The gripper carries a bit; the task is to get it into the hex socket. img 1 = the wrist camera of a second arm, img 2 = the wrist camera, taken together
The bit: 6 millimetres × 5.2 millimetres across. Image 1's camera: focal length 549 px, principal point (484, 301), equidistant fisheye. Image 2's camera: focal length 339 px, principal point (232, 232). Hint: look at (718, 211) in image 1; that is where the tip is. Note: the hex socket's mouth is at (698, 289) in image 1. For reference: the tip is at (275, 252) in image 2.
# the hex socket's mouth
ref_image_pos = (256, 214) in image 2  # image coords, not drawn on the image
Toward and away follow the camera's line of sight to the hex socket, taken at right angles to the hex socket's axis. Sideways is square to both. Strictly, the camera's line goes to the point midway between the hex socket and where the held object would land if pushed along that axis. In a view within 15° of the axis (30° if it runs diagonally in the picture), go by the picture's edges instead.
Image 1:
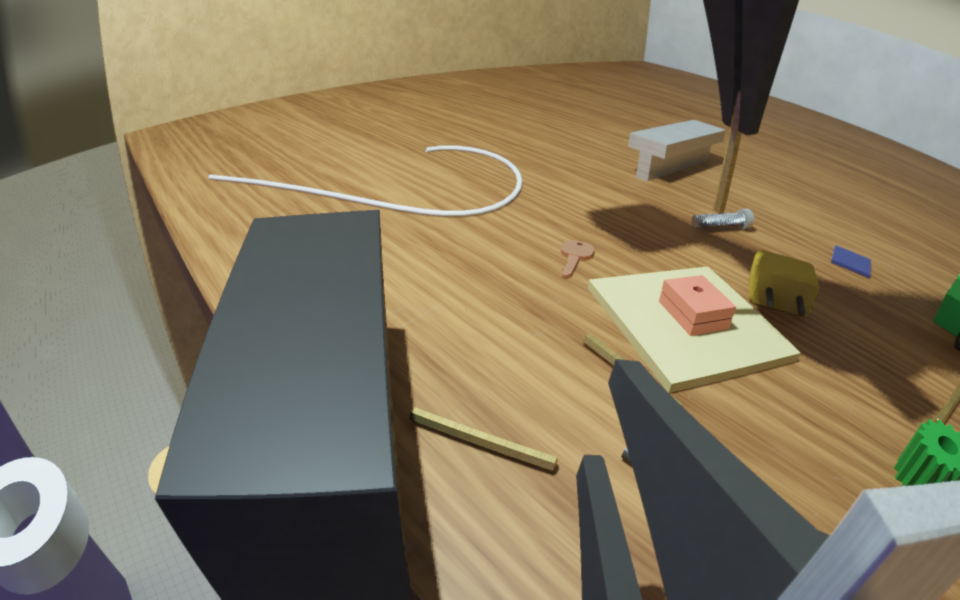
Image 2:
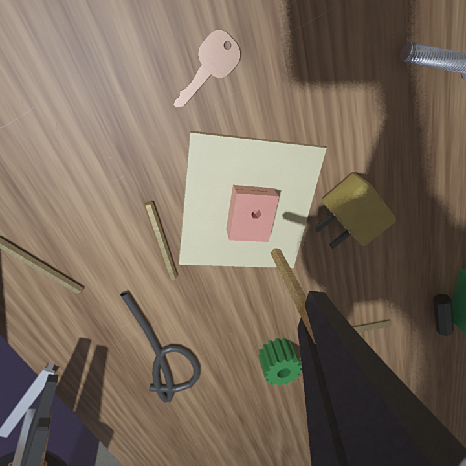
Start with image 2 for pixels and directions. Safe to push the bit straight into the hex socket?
Yes. It's lined up and straight, so guide it straight in.
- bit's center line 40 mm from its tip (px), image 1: (735, 131)
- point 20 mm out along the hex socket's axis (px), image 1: (707, 254)
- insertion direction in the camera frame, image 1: [-0.04, 0.84, 0.55]
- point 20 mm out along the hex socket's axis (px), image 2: (264, 230)
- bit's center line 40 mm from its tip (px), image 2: (303, 307)
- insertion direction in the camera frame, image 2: [-0.16, -0.48, 0.86]
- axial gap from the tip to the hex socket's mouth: 43.3 mm
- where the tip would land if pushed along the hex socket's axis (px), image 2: (256, 214)
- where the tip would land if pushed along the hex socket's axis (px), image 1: (698, 289)
